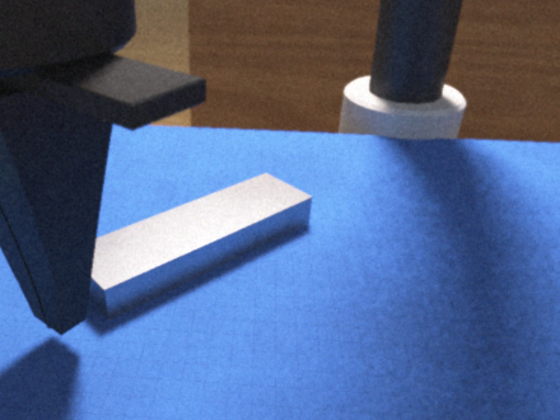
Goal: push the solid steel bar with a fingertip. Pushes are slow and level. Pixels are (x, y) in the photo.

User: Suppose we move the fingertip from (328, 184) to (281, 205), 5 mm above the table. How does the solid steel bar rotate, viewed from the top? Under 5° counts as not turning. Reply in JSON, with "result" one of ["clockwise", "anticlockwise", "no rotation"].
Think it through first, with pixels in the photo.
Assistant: In the photo, it goes mostly left.
The center of mass is at (199, 235). Projected to the push's height, it's at (199, 241).
The push's line passes through the center of mass.
Pushing left, through the center of mass, slides it with almost no turn.
Answer: {"result": "no rotation"}
